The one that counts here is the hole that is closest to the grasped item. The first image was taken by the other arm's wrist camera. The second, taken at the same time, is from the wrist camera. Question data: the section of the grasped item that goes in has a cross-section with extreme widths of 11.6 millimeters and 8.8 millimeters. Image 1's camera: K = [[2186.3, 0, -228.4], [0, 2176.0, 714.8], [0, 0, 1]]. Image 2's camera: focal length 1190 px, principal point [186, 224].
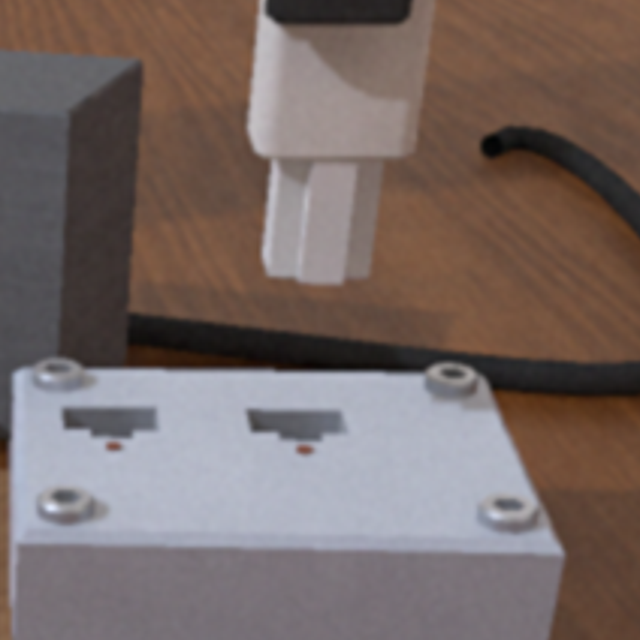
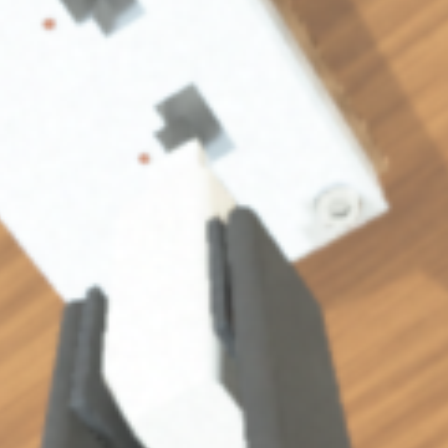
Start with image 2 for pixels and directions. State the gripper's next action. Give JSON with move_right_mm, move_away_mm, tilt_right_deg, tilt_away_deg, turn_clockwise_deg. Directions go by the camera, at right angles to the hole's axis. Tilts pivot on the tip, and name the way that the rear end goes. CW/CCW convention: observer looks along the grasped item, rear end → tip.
{"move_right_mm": 0.0, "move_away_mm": 0.0, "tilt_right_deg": 0, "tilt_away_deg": 0, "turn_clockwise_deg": 0}
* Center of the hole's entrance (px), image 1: [296, 421]
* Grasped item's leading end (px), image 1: [314, 268]
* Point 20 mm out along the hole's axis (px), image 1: [314, 267]
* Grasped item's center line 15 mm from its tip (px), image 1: [329, 144]
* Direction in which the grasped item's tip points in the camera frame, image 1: [0.02, 0.84, 0.54]
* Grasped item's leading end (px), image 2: [198, 189]
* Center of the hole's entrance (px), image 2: [195, 127]
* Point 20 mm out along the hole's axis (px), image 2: [198, 189]
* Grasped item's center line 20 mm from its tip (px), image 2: [201, 268]
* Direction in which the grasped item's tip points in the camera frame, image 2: [-0.01, -0.45, 0.89]
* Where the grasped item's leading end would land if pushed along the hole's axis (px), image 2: [195, 127]
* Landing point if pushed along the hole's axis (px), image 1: [296, 421]
